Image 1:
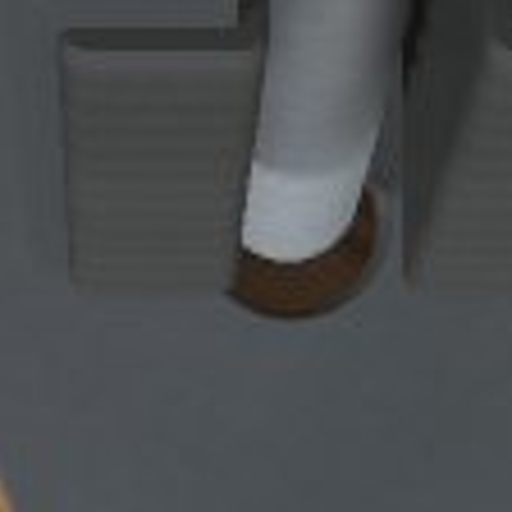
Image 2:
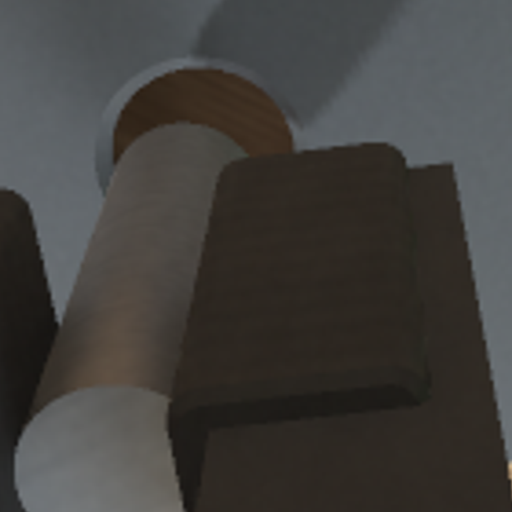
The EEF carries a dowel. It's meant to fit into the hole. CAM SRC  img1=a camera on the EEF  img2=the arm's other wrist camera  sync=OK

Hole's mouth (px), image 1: [292, 215]
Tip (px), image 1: [288, 189]
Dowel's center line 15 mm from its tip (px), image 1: [310, 78]
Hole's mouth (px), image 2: [202, 161]
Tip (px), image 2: [186, 193]
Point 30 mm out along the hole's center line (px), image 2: [155, 376]
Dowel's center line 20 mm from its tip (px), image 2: [153, 335]
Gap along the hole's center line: 0.48 cm
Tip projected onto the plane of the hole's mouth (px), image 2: [192, 166]
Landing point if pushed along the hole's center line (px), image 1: [282, 219]

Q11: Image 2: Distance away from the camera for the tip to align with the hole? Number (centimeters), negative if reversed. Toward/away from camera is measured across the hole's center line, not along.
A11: -0.05
